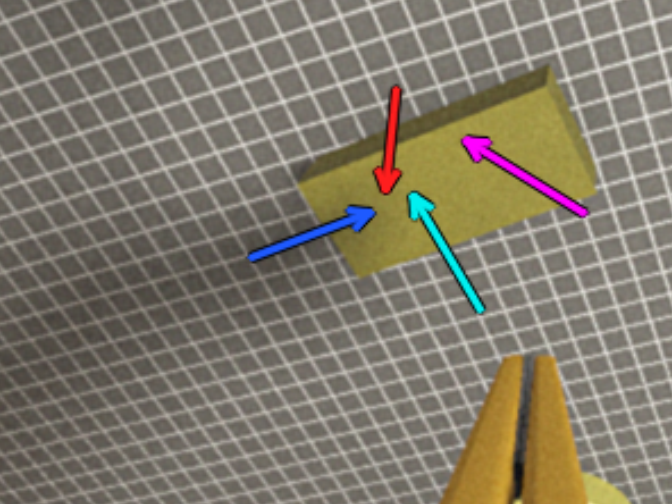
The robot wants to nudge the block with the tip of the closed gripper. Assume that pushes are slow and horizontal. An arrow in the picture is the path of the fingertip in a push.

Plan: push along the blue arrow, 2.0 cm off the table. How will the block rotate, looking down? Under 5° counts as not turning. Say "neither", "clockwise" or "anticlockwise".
neither
